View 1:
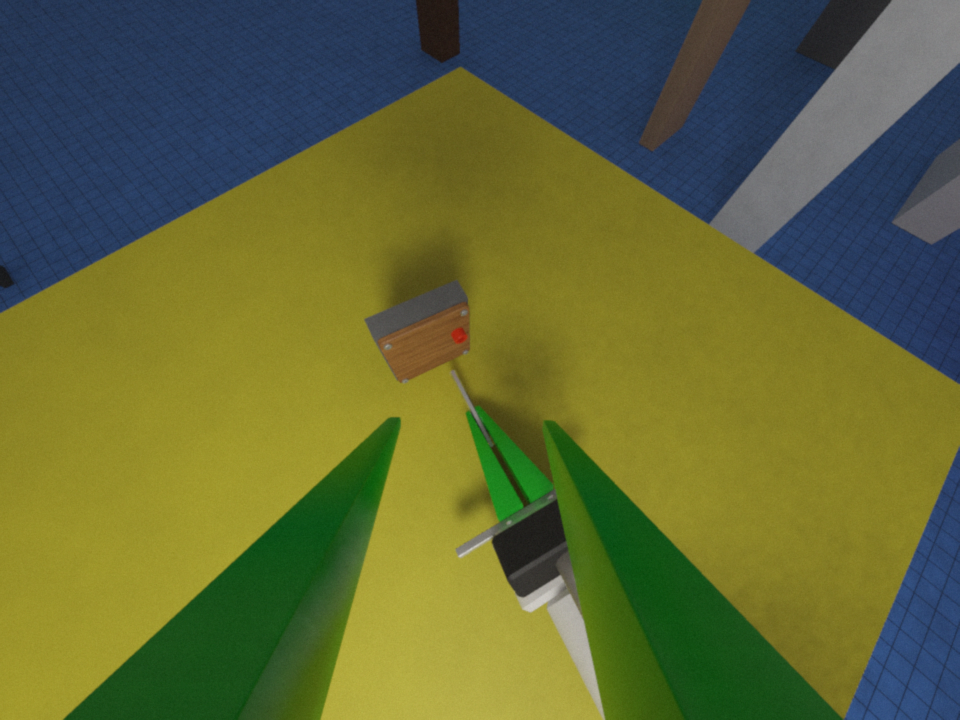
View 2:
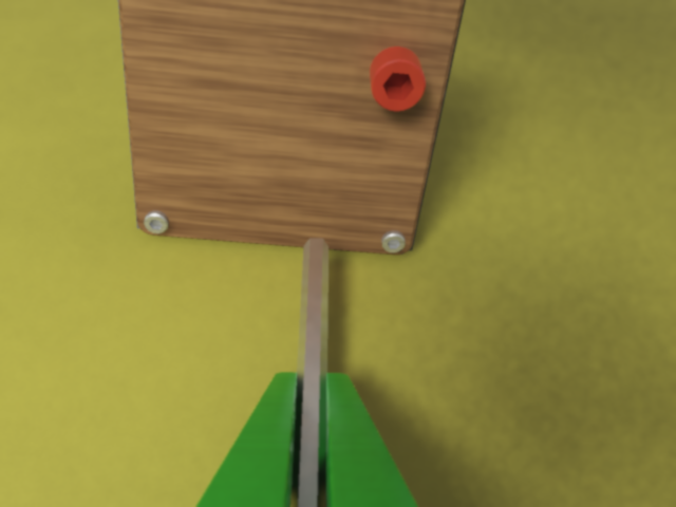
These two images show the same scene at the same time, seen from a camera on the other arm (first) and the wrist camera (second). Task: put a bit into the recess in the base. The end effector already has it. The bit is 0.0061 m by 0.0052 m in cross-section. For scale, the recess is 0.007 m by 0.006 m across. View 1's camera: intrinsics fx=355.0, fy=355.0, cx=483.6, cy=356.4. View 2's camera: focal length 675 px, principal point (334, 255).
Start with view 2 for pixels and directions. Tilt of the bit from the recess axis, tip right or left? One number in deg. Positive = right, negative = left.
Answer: 1

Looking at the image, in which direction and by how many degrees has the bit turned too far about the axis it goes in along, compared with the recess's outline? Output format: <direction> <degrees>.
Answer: counterclockwise 4

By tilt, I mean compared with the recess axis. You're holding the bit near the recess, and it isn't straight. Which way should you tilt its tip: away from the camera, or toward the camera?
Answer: away

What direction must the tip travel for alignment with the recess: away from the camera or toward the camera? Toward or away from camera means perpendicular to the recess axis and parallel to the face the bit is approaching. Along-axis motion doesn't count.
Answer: toward

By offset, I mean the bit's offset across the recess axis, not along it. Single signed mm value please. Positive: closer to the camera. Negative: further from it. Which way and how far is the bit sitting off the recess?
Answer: -36
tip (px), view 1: (452, 371)
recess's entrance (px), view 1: (461, 339)
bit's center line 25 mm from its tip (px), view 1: (464, 394)
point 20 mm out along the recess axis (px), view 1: (472, 359)
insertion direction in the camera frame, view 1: [-0.48, -0.81, 0.34]
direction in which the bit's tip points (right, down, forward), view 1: [-0.47, -0.84, 0.26]
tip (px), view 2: (316, 245)
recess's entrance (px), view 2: (398, 86)
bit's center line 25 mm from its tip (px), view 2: (313, 321)
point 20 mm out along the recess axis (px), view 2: (406, 127)
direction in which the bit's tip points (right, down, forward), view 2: [0.00, -0.66, 0.75]
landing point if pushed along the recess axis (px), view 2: (316, 229)
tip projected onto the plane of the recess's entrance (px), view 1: (448, 365)
